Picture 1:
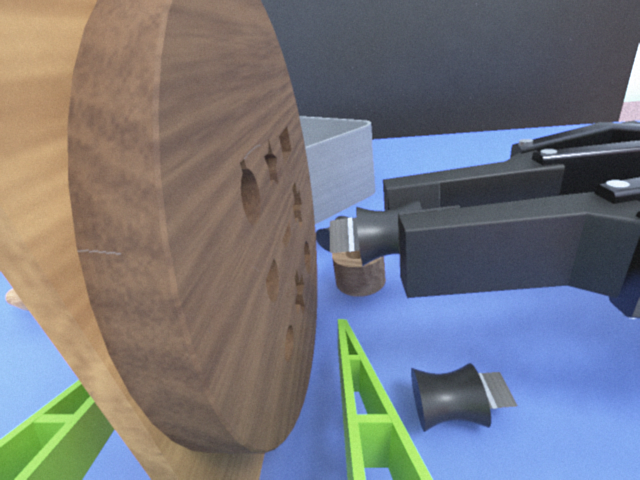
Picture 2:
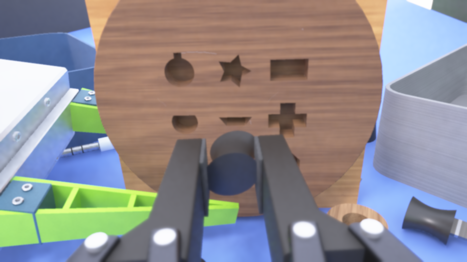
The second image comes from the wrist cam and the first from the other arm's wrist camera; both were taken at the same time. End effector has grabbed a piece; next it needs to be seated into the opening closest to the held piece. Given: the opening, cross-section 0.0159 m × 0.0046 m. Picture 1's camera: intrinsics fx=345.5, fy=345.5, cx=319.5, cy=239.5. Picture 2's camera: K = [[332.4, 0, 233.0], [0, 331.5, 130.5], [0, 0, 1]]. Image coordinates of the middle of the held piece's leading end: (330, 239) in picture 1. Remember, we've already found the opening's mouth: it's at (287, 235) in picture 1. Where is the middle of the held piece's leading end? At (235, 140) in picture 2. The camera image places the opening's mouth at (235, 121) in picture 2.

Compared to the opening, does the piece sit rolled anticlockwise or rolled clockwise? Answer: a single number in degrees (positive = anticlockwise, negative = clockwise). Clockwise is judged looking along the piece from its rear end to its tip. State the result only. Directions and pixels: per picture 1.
26.4

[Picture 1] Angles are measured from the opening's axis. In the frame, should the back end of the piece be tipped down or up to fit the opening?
down

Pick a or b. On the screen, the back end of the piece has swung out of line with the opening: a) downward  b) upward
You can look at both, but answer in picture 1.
b

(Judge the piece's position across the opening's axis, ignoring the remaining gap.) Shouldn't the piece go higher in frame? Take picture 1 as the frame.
Yes

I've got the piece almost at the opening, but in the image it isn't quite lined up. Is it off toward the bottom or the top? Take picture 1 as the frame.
bottom

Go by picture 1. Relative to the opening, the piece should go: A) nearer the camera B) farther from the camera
A
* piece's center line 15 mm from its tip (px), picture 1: (375, 233)
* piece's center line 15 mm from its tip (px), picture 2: (233, 156)
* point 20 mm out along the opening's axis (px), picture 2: (233, 140)
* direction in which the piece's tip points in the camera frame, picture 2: [0.05, -0.39, 0.92]
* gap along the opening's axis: 14.4 mm
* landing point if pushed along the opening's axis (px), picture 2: (236, 127)
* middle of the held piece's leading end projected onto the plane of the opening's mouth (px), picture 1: (289, 242)
